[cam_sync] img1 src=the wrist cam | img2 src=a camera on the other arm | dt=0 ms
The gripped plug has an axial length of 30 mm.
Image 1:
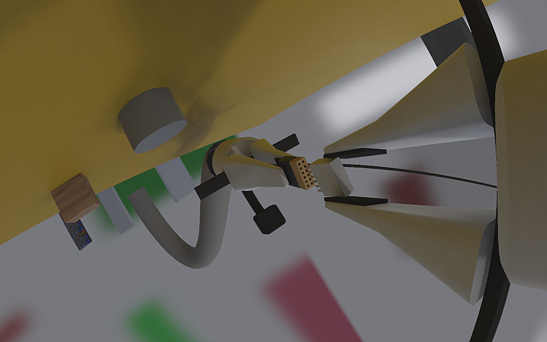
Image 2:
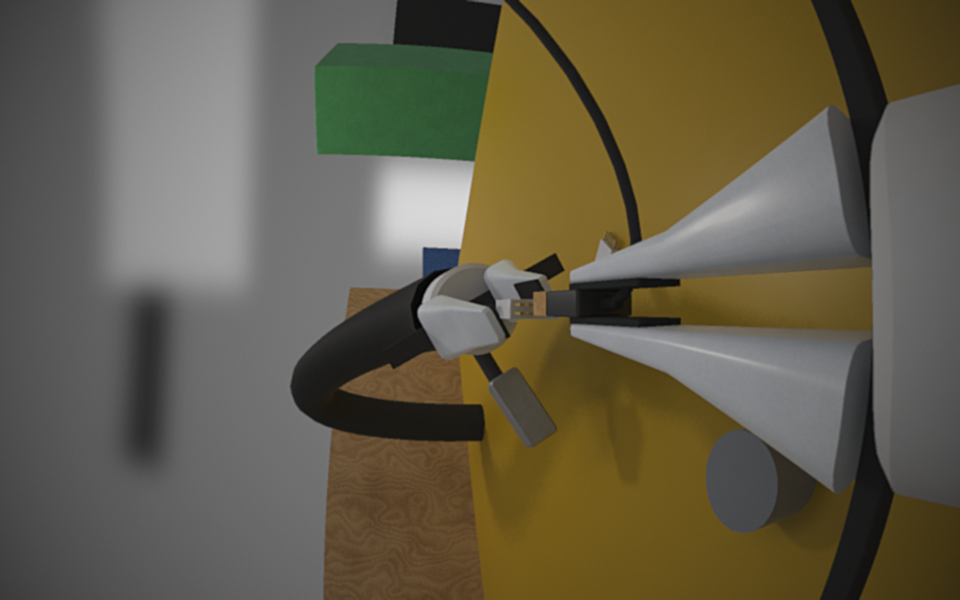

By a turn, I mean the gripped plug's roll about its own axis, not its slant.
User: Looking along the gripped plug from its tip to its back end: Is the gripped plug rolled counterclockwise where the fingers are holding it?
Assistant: No
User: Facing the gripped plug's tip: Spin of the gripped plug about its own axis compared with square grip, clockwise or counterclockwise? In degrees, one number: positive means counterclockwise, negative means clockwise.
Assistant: -30
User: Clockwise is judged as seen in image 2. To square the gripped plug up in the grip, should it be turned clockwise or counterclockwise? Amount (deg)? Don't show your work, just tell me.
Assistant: Counterclockwise, 30°
